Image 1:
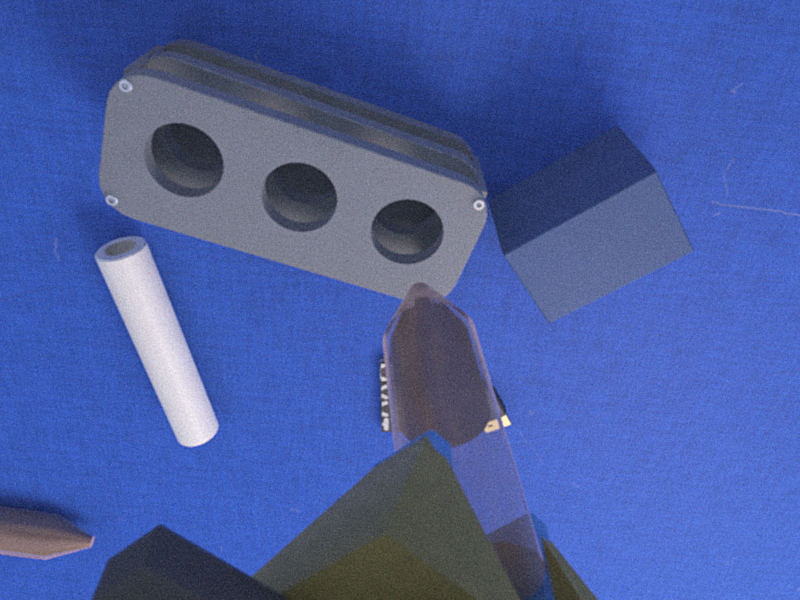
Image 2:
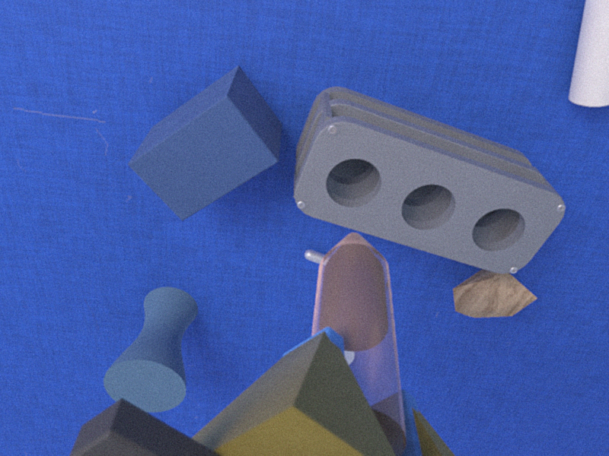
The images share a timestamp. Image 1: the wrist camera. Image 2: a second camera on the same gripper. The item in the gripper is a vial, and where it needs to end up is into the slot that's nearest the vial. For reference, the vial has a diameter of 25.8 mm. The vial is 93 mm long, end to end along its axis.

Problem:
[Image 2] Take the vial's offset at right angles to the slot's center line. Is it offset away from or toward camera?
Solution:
Away
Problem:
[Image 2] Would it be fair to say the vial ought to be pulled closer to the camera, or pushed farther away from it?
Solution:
pulled
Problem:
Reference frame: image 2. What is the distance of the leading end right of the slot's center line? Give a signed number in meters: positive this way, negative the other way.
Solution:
-0.0038
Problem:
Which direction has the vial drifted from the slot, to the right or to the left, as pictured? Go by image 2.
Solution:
It has drifted to the left.
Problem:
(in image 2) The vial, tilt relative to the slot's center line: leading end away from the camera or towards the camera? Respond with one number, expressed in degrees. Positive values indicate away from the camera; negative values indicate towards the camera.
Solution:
+4
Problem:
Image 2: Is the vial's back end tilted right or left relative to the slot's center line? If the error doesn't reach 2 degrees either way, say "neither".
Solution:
left
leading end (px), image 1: (419, 290)
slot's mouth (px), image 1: (407, 232)
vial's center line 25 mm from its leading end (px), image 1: (430, 344)
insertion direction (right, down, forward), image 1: [0.00, -0.56, 0.83]
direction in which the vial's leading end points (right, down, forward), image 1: [-0.09, -0.60, 0.80]
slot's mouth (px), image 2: (353, 183)
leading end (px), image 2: (353, 239)
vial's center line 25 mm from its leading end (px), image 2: (353, 275)
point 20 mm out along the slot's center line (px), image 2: (357, 205)
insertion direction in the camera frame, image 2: [0.00, -0.56, 0.83]
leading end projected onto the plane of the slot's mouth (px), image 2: (346, 188)
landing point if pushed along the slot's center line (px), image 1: (416, 226)
